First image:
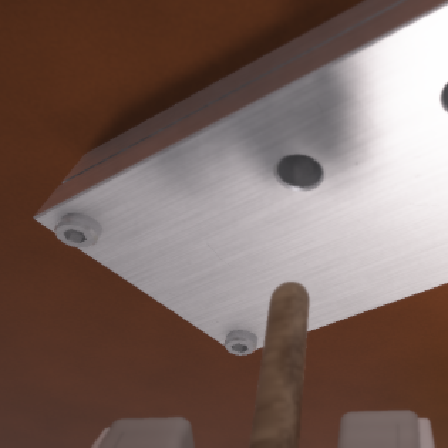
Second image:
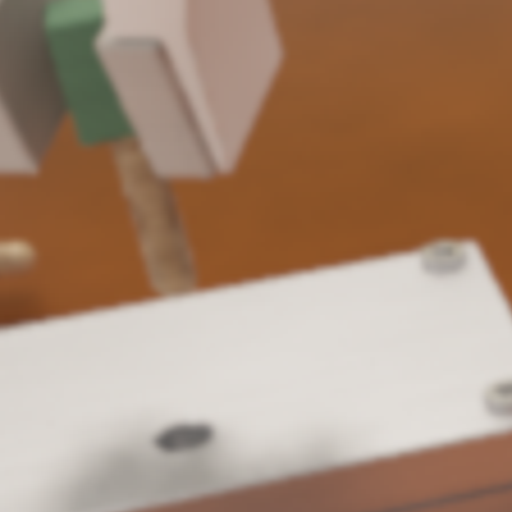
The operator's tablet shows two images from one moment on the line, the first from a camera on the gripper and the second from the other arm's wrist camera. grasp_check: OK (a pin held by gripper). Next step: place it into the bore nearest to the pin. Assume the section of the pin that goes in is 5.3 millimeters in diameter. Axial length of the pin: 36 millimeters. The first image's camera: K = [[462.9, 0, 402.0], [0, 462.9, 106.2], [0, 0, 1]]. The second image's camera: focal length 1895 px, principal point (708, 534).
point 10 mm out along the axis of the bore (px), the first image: (288, 222)

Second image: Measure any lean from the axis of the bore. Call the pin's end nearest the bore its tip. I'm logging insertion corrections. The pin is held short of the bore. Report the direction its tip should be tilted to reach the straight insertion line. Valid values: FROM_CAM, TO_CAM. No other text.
FROM_CAM

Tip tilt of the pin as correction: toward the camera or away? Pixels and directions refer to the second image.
As correction, the tip should be tilted 4° away from the camera.

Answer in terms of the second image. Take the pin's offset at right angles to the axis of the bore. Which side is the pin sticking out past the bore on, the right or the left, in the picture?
right

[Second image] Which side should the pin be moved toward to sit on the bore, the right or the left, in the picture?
left

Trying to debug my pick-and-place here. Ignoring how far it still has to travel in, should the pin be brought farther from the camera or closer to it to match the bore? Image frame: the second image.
Closer

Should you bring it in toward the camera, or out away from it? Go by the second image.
In toward the camera
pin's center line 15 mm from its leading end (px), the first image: (279, 402)
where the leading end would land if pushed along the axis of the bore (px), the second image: (205, 404)
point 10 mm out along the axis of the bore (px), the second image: (166, 363)

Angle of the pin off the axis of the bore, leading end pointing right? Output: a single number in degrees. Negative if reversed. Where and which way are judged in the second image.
2

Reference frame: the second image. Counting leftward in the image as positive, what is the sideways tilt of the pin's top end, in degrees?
2°
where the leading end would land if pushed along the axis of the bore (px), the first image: (306, 205)
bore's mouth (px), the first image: (299, 173)
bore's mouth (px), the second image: (184, 434)
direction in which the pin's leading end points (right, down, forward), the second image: [0.12, 0.84, 0.52]
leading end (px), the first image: (291, 284)
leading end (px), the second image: (179, 297)

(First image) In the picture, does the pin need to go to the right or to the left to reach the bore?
It needs to go to the left.

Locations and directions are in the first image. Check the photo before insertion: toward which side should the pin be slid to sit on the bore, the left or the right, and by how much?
The left, 2 mm
